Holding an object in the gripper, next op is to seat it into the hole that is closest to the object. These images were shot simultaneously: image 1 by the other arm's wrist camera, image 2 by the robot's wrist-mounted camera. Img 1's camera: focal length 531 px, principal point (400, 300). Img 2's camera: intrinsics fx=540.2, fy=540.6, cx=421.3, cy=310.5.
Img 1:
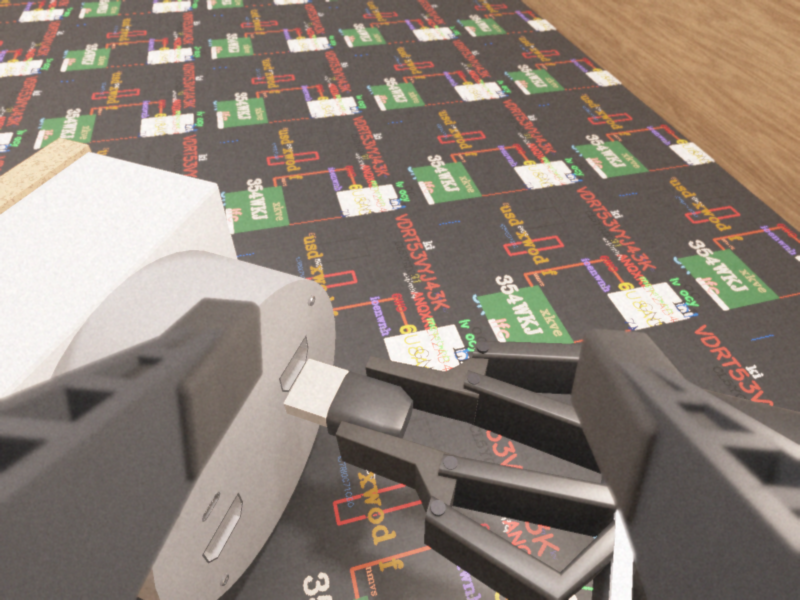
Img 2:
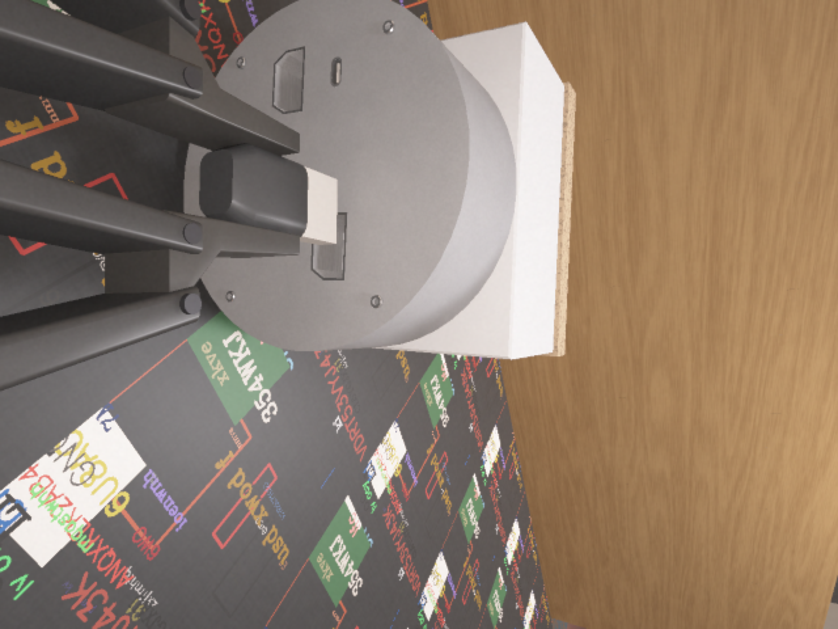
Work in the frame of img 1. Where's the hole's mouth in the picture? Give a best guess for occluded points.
(295, 366)
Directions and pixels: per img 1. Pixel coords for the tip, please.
(298, 388)
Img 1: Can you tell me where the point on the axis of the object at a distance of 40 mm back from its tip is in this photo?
(395, 420)
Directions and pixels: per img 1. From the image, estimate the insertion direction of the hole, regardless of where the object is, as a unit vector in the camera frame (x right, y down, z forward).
[-0.94, -0.26, 0.21]
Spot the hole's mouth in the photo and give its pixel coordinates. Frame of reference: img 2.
(328, 246)
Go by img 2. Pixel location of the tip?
(322, 213)
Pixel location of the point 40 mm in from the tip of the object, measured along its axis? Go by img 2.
(228, 185)
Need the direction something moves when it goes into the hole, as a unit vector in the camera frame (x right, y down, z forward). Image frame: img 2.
[0.46, 0.02, 0.89]
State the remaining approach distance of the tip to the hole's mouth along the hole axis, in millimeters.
6.8 mm
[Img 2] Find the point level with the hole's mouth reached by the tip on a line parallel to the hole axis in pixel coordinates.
(334, 216)
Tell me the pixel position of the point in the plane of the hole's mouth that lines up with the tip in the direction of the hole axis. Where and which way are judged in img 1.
(282, 383)
